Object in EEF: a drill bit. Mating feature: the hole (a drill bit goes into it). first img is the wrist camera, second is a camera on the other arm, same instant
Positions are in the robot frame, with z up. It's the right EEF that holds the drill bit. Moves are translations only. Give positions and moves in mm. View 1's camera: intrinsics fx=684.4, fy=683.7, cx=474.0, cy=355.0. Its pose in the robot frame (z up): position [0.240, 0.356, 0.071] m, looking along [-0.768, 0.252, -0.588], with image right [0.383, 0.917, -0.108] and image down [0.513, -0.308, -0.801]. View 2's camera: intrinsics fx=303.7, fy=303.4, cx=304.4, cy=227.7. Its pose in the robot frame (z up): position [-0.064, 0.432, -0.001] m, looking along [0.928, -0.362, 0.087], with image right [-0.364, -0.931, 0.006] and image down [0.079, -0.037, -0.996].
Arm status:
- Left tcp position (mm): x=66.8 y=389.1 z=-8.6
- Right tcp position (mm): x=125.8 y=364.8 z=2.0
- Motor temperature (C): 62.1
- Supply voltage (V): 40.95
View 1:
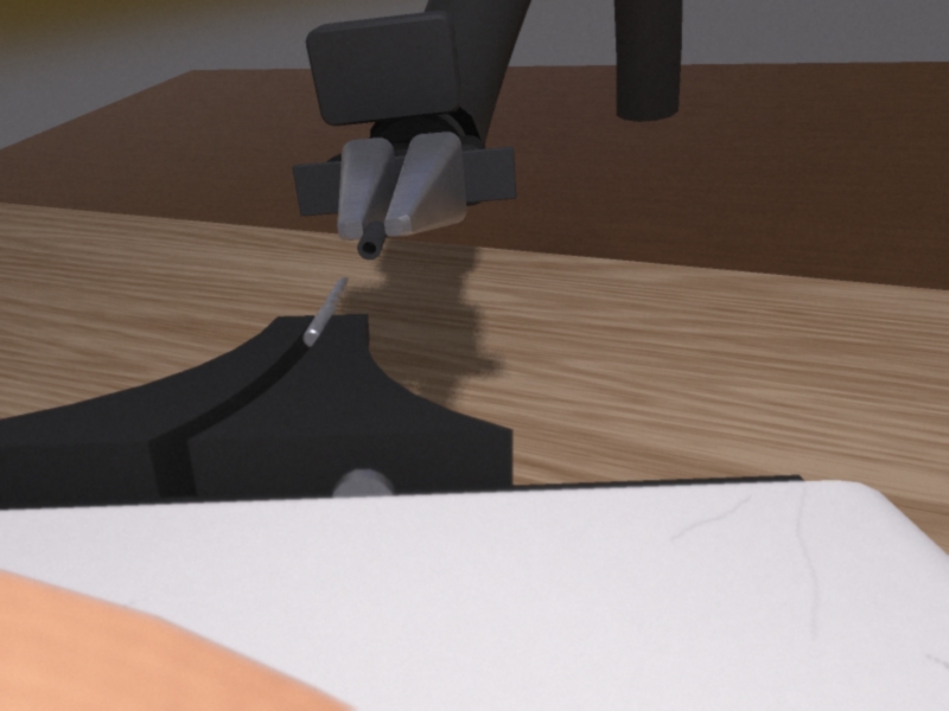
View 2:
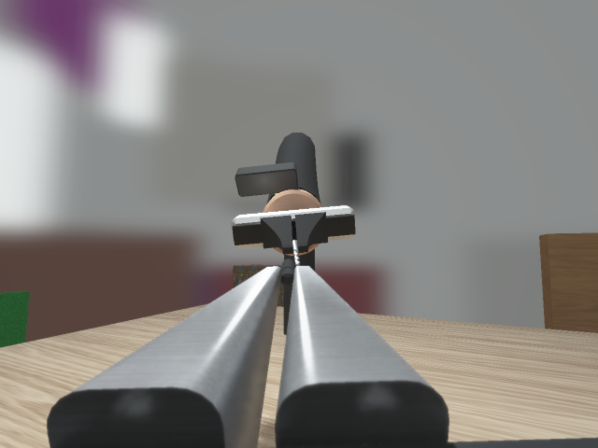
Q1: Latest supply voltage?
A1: 40.95 V
